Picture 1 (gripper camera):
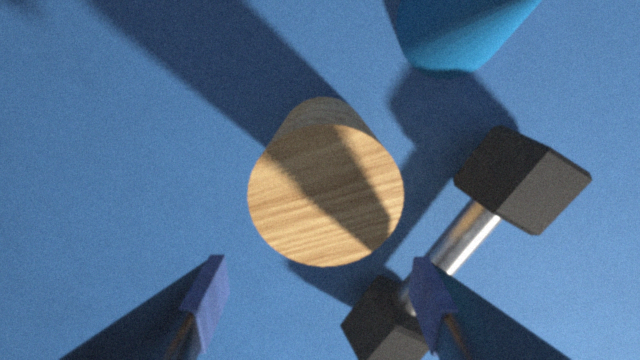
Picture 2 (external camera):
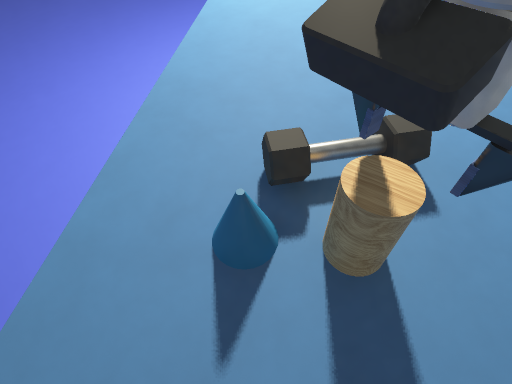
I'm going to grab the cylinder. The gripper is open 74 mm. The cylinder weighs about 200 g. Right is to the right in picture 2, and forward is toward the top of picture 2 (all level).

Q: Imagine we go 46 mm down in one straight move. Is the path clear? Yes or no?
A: Yes
